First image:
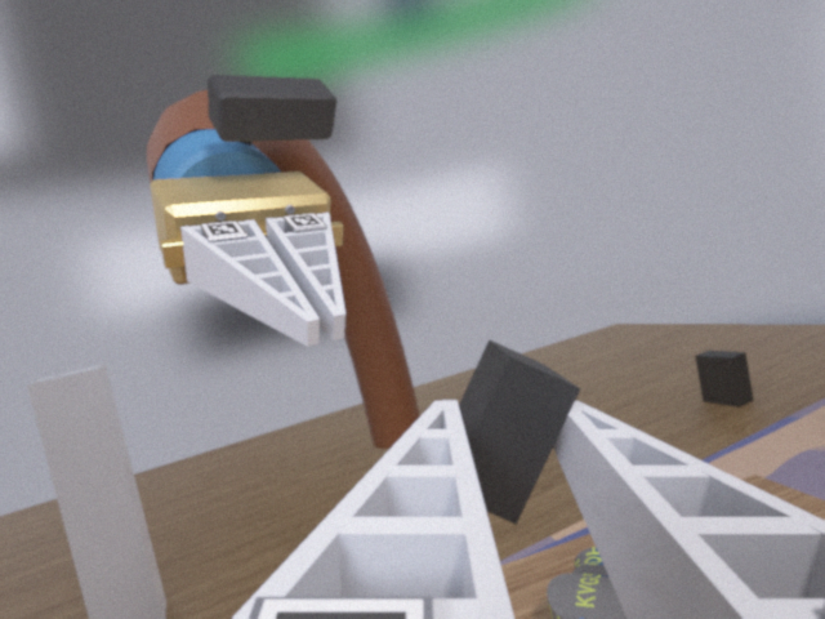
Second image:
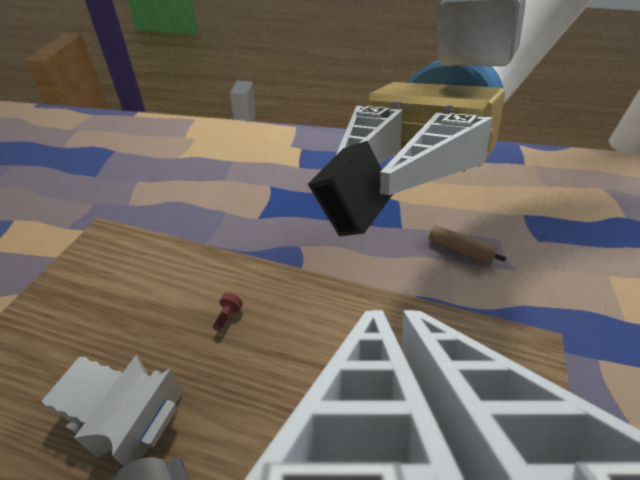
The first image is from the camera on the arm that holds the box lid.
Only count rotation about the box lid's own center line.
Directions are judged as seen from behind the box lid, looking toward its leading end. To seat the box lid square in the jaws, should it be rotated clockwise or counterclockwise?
counterclockwise
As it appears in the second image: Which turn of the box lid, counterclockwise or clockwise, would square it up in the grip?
clockwise
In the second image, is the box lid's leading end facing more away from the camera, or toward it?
toward
